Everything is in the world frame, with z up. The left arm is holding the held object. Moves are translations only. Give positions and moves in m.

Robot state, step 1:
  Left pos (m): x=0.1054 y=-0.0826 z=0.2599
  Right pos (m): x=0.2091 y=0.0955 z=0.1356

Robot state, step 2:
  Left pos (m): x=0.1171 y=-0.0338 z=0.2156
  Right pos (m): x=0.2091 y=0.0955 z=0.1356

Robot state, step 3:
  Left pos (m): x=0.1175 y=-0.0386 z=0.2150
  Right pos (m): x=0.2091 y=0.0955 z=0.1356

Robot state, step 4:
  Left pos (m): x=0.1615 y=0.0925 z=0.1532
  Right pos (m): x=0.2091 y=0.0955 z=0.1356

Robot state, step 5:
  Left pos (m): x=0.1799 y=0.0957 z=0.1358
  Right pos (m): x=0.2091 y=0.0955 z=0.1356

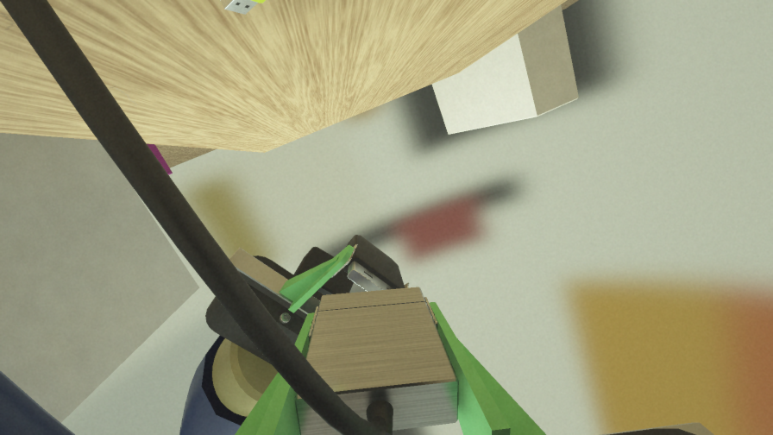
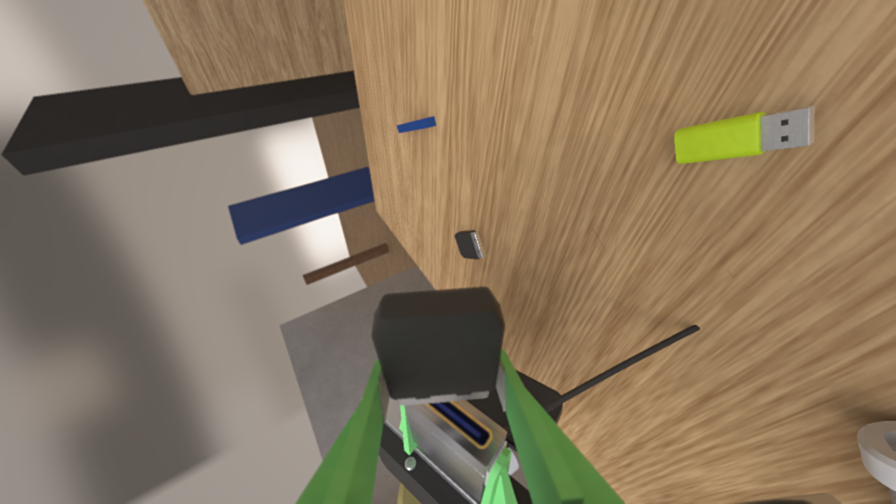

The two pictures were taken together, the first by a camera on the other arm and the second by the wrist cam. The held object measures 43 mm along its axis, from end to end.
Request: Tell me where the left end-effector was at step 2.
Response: x=0.1171 y=-0.0338 z=0.2156
